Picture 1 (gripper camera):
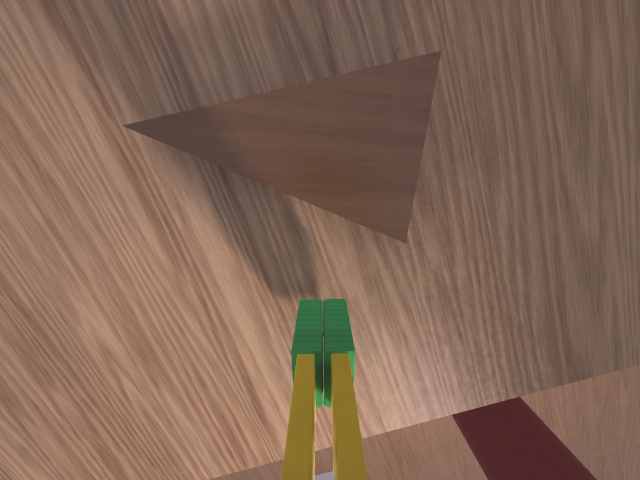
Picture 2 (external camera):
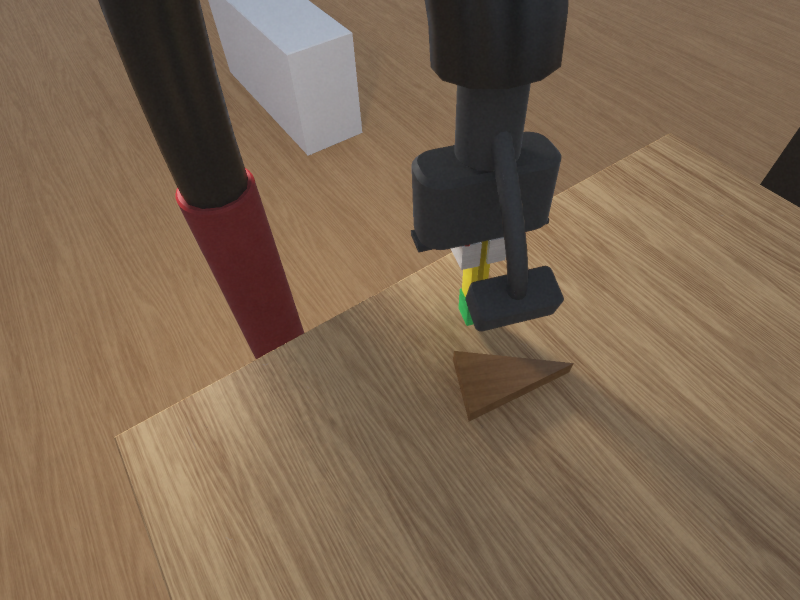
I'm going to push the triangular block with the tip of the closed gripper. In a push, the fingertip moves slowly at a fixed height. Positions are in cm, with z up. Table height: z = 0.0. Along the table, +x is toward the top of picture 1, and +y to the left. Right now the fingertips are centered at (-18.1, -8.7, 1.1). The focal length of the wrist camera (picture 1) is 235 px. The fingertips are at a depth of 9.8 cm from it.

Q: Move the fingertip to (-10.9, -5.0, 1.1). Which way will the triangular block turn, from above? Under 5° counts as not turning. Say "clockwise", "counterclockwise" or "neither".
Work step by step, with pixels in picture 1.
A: The push goes from (322, 323) to (216, 140).
In picture 1, it goes mostly up.
The center of mass is at (322, 149).
The push's line passes left of the center of mass.
Pushing up, left of the center of mass, turns it clockwise.
Answer: clockwise
